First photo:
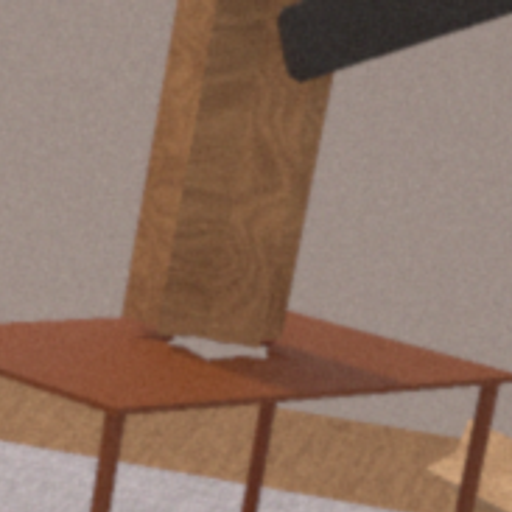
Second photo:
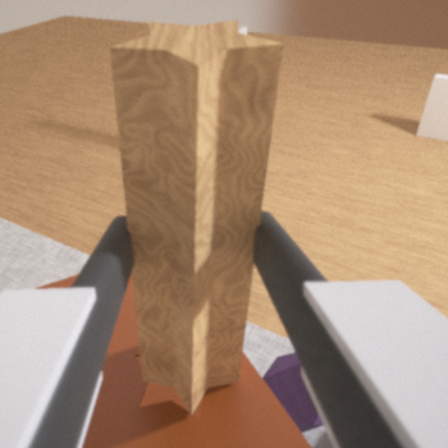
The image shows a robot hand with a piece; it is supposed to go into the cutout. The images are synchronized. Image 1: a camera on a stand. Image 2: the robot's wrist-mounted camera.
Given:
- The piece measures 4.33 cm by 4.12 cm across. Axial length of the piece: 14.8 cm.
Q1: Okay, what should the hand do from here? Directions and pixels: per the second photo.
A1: Roll the piece 25.2 degrees counterclockwise, as seen from its tail end. Move the piece 6 mm left and 2 mm toward the camera. Then guide it straight in.
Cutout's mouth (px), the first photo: [218, 344]
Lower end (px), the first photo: [202, 331]
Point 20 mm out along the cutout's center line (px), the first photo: [231, 269]
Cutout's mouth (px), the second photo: [176, 374]
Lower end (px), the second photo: [190, 367]
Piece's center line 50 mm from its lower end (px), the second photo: [191, 293]
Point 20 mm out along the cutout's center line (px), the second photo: [175, 346]
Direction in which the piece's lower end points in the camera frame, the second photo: [0.02, 0.81, 0.59]
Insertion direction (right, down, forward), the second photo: [0.04, 0.83, 0.56]
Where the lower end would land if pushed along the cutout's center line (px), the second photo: [190, 370]
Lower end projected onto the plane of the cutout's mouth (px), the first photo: [201, 338]
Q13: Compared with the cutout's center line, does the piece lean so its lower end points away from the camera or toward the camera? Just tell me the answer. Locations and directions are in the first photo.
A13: Toward
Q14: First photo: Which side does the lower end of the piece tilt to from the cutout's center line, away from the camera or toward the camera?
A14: Toward
